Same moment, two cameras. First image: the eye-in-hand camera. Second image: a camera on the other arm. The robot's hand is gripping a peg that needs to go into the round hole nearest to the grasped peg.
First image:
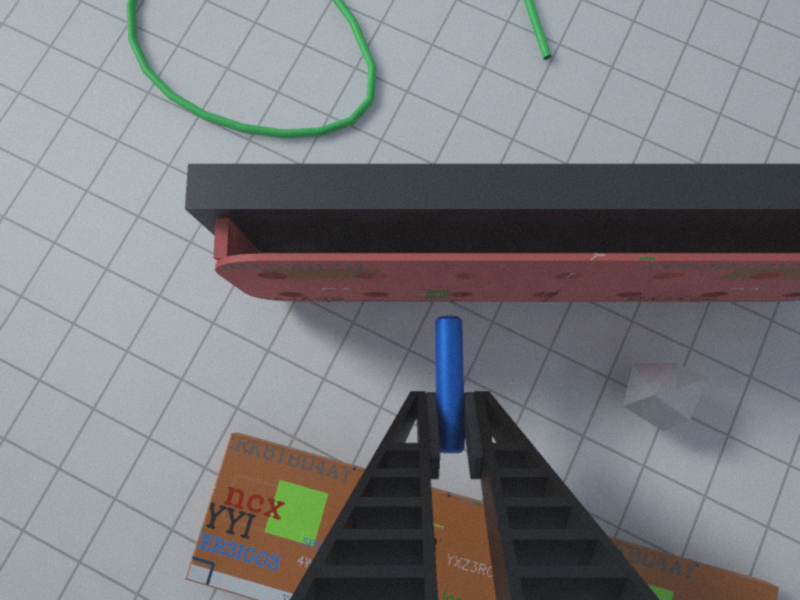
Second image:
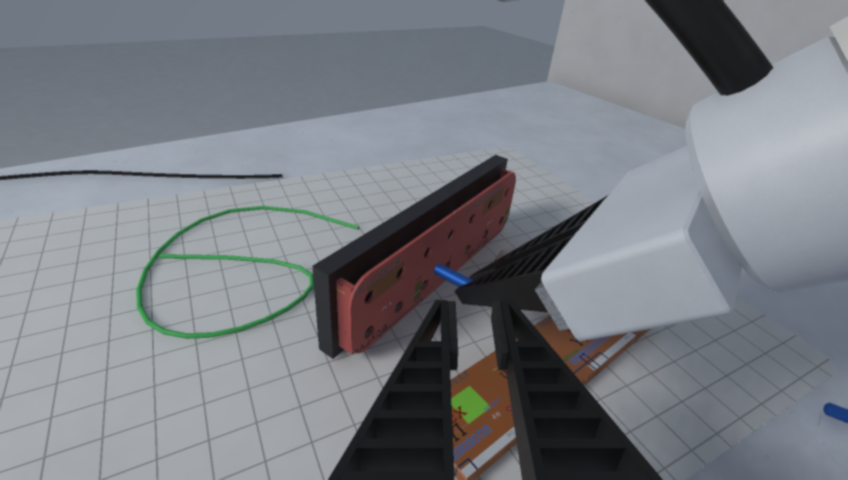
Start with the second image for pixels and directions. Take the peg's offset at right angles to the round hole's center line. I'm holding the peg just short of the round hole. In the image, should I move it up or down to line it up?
up

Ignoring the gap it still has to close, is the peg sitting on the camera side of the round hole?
Yes

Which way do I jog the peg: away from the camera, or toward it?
away

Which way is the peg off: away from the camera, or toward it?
toward
